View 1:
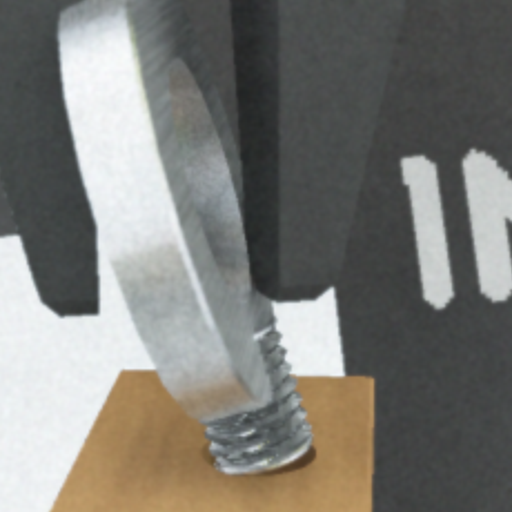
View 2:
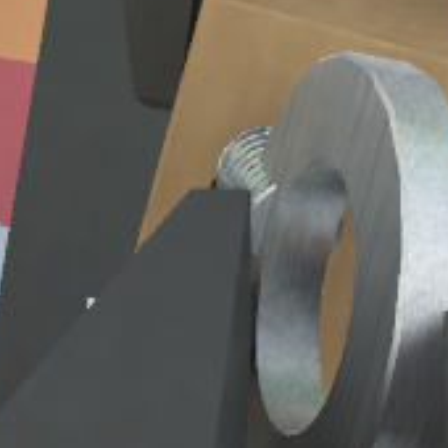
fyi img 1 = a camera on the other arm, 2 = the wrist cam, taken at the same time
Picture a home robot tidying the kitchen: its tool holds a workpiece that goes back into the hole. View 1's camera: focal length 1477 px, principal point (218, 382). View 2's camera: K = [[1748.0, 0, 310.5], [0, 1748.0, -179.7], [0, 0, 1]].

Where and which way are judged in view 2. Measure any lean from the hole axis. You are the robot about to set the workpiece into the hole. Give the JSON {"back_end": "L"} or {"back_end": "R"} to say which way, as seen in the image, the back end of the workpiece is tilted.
{"back_end": "R"}
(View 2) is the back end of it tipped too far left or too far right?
right
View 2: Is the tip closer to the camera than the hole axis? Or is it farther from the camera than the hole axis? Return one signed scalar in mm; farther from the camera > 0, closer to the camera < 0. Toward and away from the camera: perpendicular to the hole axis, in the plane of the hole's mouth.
-4
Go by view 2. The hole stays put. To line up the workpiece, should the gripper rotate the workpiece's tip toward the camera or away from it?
Rotate the tip 2.3° away from the camera.
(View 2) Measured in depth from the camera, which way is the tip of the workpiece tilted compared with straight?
Toward the camera
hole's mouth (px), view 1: (258, 452)
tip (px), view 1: (265, 454)
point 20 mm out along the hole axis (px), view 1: (260, 203)
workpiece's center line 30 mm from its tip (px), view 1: (141, 71)
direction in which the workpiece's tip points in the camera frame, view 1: [0.30, 0.91, 0.30]
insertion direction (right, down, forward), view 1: [0.00, 0.94, 0.34]
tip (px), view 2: (262, 170)
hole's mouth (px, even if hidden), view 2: (260, 209)
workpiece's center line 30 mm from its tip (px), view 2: (373, 364)
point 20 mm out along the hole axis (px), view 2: (245, 316)
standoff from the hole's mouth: 1 mm
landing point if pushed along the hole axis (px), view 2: (263, 163)
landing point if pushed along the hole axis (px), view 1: (265, 471)
